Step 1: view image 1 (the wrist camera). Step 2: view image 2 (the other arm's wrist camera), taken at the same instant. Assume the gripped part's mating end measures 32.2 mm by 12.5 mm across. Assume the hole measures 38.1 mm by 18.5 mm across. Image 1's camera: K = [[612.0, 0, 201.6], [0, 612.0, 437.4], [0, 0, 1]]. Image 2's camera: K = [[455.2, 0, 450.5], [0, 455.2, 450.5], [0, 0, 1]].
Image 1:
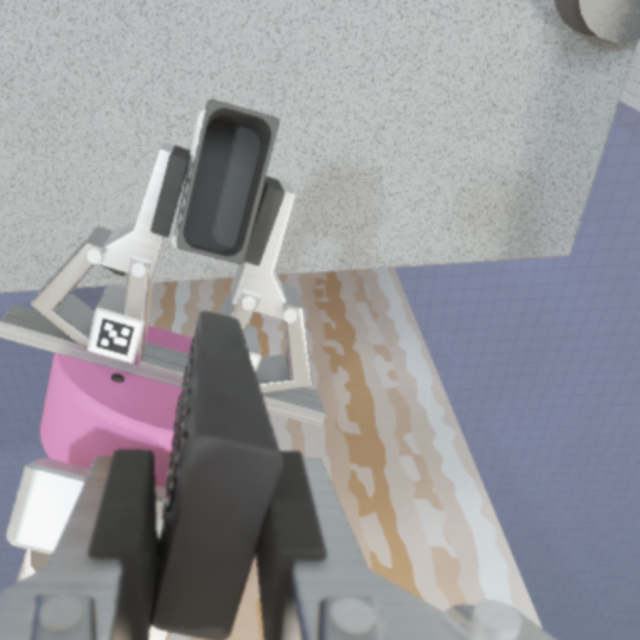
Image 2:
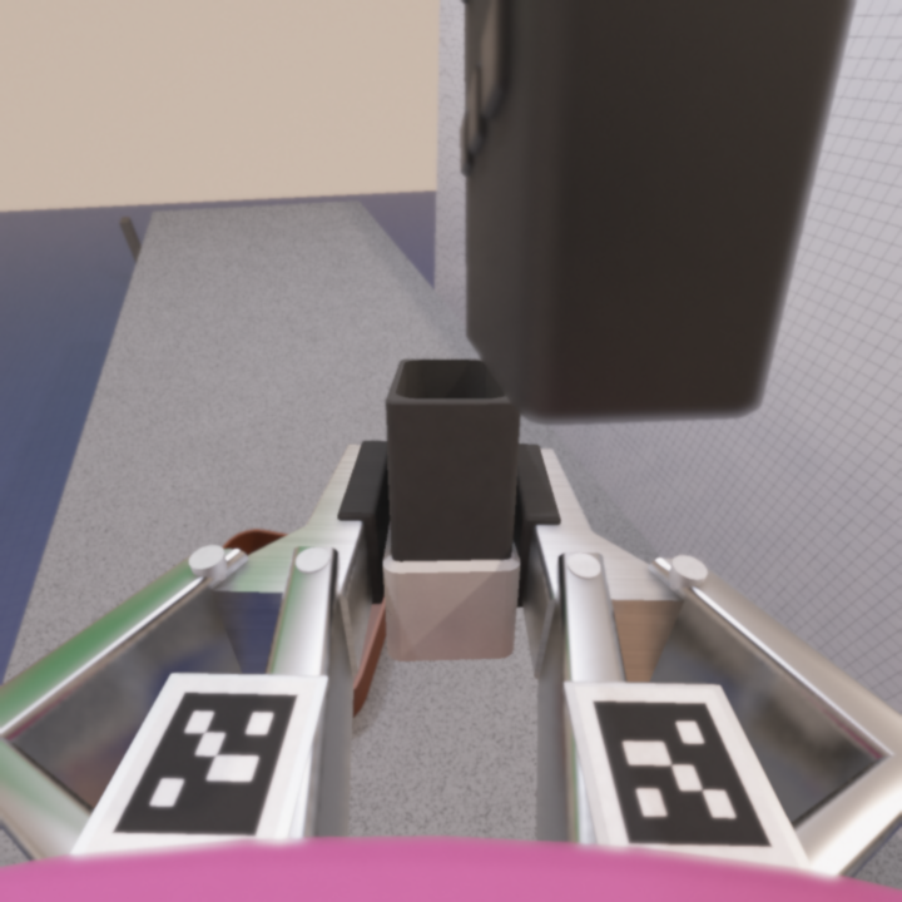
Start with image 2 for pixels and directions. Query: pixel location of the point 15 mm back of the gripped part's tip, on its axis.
(573, 146)

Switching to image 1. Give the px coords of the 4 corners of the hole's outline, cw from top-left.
(211, 103), (275, 121), (240, 260), (179, 244)

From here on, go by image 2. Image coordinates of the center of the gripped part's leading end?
(558, 363)

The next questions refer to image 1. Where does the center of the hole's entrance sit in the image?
(226, 185)

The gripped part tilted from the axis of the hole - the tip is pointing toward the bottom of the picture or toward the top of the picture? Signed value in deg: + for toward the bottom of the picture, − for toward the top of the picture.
-1

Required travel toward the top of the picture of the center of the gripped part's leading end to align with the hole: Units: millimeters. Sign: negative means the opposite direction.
50.5

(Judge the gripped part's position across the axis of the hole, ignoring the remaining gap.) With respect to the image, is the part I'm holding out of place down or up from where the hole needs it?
down

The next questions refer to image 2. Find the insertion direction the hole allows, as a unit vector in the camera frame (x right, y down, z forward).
[-0.01, 0.94, 0.35]

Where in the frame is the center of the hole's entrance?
(448, 375)

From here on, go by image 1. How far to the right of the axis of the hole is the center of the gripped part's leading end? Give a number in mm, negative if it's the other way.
-5.5

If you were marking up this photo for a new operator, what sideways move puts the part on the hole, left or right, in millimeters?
Right, 5.5 mm

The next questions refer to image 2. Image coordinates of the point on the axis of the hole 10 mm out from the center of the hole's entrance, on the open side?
(449, 321)

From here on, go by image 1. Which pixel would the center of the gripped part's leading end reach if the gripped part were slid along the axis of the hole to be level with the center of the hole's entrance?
(206, 358)

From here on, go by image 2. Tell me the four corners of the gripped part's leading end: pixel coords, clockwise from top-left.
(469, 339), (570, 336), (758, 417), (531, 425)

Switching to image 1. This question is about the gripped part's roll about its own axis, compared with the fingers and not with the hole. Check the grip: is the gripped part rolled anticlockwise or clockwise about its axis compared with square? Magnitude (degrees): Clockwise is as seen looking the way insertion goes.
clockwise, 13 degrees

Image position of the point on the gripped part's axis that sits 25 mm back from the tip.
(208, 390)

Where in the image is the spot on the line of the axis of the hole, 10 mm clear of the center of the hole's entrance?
(228, 183)

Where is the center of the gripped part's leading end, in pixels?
(208, 366)

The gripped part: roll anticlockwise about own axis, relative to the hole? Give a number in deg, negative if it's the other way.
1

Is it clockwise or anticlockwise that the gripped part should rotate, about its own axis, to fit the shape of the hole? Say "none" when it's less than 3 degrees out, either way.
none

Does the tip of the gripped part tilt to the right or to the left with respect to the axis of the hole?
right

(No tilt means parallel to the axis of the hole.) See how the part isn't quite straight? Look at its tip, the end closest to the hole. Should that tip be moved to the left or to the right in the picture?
Left

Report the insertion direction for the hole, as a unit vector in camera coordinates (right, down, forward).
[-0.03, -0.35, 0.94]

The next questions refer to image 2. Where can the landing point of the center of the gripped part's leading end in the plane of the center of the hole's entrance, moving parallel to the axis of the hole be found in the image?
(547, 483)
